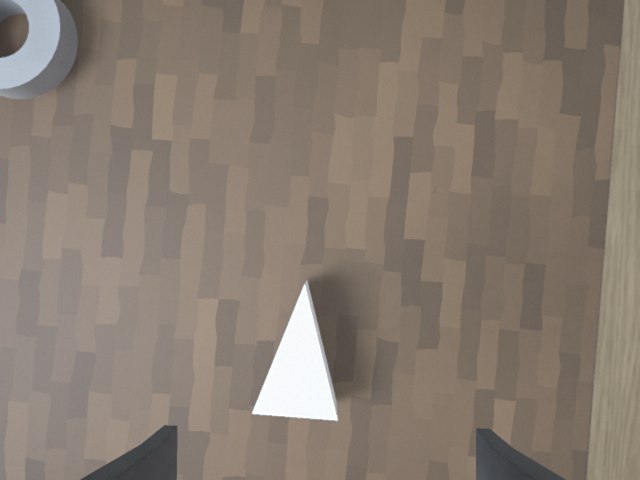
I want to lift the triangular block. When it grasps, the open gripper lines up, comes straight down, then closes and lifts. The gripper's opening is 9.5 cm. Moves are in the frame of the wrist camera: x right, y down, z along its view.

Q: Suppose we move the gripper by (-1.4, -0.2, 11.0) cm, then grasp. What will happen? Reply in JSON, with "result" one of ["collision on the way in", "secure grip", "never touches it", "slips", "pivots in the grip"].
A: {"result": "secure grip"}

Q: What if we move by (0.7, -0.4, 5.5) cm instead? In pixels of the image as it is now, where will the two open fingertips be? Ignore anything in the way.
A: (229, 390) and (452, 392)

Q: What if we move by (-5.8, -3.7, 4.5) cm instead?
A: (67, 316) and (299, 318)

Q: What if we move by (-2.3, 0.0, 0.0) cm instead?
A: (104, 452) and (402, 455)

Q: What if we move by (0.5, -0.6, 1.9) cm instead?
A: (205, 412) and (472, 414)
